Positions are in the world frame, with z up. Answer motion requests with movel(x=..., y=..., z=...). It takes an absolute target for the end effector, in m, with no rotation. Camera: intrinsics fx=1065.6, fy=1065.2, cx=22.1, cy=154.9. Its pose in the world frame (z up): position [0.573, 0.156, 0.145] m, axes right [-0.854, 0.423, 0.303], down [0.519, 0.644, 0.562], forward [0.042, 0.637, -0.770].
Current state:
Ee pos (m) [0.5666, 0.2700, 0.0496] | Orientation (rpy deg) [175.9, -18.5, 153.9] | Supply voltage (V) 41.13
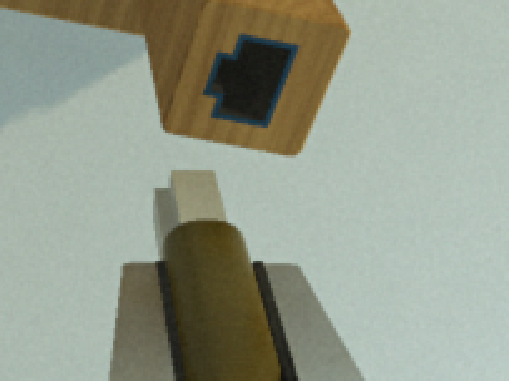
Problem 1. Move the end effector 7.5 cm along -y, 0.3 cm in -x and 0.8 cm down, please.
movel(x=0.5636, y=0.1950, z=0.0416)
